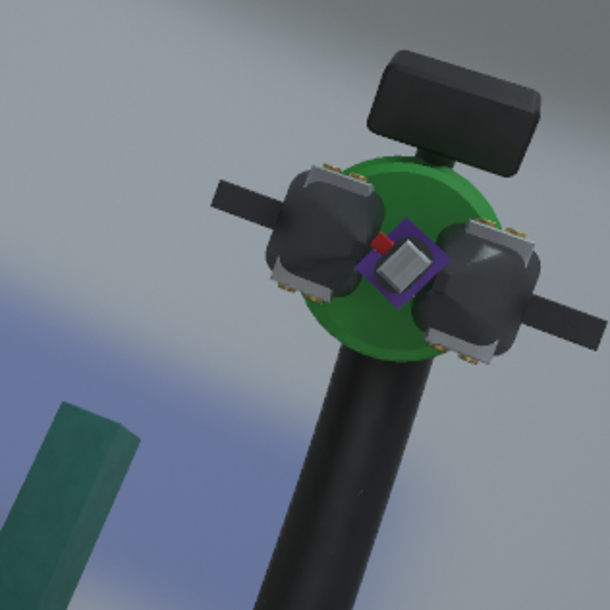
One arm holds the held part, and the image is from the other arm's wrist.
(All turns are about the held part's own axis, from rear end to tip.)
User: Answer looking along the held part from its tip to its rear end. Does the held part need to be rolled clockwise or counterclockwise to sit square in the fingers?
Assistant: counterclockwise
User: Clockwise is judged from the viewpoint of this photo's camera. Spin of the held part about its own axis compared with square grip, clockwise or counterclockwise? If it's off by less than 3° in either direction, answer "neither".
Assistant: clockwise
